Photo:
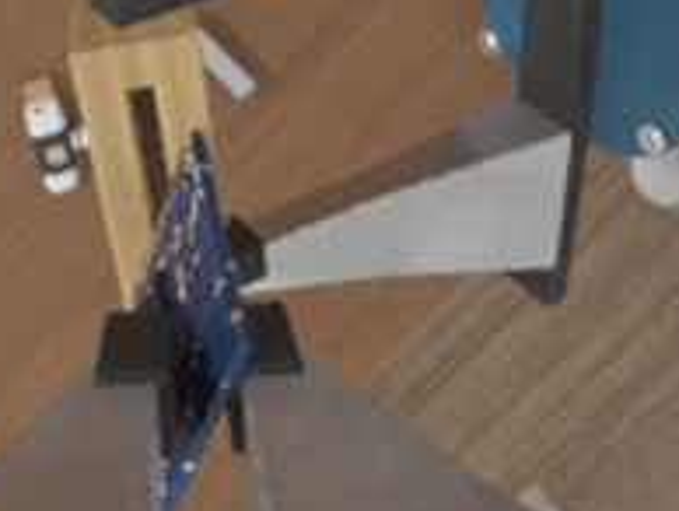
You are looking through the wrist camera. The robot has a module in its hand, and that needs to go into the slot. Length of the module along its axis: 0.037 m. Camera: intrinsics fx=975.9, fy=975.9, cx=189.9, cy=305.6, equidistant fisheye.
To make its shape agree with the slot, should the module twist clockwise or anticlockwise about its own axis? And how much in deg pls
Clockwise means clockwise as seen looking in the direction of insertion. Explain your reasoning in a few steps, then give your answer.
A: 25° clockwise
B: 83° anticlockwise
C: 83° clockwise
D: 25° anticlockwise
Across its leading end, its midline runs from [158, 215] to [171, 217]
Matched to the slot, that would run from [158, 217] to [171, 215]
So it's rolled about 25° clockwise
Answer: D

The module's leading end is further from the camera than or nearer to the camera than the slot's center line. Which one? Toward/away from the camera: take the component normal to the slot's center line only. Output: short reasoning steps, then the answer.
Leading end at [164, 216], slot at [159, 185]
Gap along the axis ≈ 2.4 mm
Pushed straight in, it lands at [163, 205]
Its miss has a component of 20.2 px further from the camera
Scale that way ≈ 6.69 px/mm
Offset = 20.2 / 6.69 = 3.0 mm
Answer: further

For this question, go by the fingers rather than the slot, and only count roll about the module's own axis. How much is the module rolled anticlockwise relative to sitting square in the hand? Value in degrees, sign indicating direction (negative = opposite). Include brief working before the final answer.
Across its leading end, its midline runs from [158, 215] to [171, 217]
Square in the fingers, that would run from [158, 217] to [171, 216]
So it's rolled about 20° clockwise
Answer: -20
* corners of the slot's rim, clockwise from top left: [130, 93], [154, 88], [185, 267], [164, 271]
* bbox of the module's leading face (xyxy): [131, 127, 202, 296]
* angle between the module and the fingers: 21°
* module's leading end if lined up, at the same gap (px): [161, 196]
